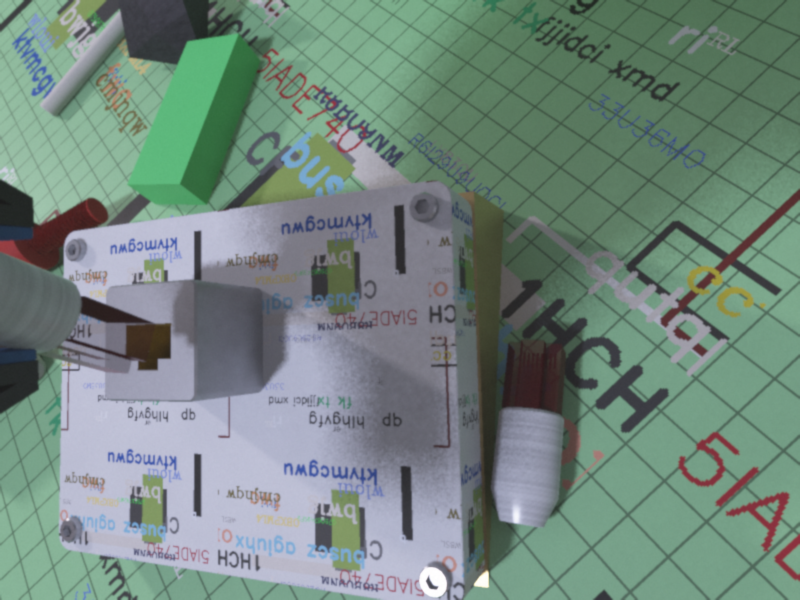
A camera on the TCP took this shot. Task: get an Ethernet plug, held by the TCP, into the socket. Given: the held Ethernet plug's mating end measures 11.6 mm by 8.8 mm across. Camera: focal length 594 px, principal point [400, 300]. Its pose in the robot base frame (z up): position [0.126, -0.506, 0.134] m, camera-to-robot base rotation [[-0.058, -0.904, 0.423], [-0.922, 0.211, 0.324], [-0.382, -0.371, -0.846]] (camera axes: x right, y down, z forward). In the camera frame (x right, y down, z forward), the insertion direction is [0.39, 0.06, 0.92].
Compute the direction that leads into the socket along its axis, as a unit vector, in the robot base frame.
[0.31, -0.05, -0.95]
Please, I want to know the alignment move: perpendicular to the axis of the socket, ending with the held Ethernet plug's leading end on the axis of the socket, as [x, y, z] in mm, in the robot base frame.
[1.6, 8.0, 0.1]
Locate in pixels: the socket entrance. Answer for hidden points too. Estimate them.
[148, 341]
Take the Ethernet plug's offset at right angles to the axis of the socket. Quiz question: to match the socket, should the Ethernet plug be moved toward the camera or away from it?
Away from it
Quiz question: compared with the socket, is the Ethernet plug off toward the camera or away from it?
Toward it
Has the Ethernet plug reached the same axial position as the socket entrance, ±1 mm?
No
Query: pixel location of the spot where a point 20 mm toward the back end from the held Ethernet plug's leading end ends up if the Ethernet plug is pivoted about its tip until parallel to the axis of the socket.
[11, 342]
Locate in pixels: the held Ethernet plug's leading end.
[126, 342]
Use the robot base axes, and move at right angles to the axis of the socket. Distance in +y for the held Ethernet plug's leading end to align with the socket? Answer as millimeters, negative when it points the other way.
8.0
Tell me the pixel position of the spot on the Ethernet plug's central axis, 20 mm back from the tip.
[18, 305]
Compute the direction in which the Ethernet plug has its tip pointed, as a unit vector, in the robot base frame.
[0.06, 0.00, -1.00]
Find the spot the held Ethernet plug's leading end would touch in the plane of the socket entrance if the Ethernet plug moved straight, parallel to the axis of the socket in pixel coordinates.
[180, 341]
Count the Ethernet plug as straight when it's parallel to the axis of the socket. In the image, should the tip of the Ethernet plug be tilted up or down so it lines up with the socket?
up
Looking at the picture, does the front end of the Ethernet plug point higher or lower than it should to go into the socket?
lower
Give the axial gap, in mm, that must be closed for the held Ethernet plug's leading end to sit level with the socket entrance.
12.6 mm
